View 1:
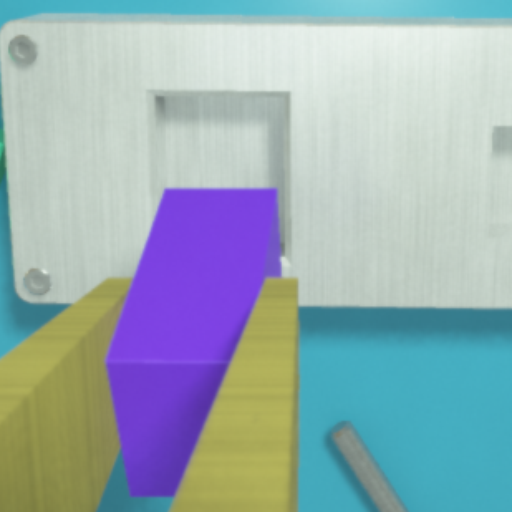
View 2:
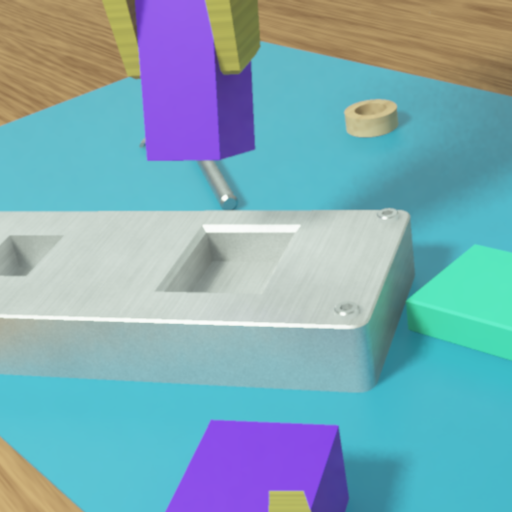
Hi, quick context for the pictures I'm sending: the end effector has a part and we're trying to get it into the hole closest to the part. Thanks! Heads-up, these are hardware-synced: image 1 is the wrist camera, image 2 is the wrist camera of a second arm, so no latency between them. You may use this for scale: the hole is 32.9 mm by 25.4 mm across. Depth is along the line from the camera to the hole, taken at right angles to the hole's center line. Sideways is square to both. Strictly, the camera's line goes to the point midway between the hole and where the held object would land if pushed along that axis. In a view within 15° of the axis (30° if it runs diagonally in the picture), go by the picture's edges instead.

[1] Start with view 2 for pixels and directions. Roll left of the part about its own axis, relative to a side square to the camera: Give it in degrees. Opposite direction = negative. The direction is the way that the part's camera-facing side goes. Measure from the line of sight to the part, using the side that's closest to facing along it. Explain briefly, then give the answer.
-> Across its tip, its midline runs from (168, 155) to (238, 154)
Square to the camera, that would run from (165, 157) to (240, 153)
So it's rolled about 22° left
Answer: +22
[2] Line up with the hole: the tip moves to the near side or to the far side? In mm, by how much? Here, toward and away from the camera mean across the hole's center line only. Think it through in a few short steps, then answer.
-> View 2: tip at (203, 155), hole at (230, 257)
View 1: tip at (226, 250), hole at (220, 179)
Let g be the gap along the axis, d the offset away from view 2's camera, and s the offset to the right in view 2
s ≈ -1.8 mm
In view 2 it looks 26.2 mm out along the axis: 0.89 g + 0.46 d = 26.2
In view 1 it looks 7.3 mm across the axis (right is positive): 0.81 d - 0.59 s = 7.3
Solving: g = 25.5 mm, d = 7.7 mm
Answer: 7.7 mm to the near side
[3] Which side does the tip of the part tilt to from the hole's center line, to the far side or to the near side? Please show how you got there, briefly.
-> If it were straight, the part would be seen about 68° from end-on
It's seen about 85° from end-on
Its tail end leans 85 - 68 = 17° to the far side, so its tip points to the near side
Answer: near side
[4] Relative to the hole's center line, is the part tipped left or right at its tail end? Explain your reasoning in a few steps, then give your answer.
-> Tip at (203, 155)
30 mm back along its center line: (195, 30)
If it were straight, that would be at (179, 36)
The difference has a component of 17.1 px right
At about 4.2 px/mm, that's 17.1 / 4.2 = 4.1 mm
Its tail end leans asin(4.1 / 30) = 8° that way, so its tip points left
Answer: right
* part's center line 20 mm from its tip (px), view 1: (209, 327)
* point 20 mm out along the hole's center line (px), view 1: (203, 206)
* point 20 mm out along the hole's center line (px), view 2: (216, 186)
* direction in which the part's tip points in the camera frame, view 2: [0.04, 0.96, 0.27]
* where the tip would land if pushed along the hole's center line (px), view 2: (220, 245)
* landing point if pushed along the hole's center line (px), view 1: (244, 210)
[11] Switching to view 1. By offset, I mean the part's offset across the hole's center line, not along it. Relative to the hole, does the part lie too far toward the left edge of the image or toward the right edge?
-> It lies too far toward the right edge.
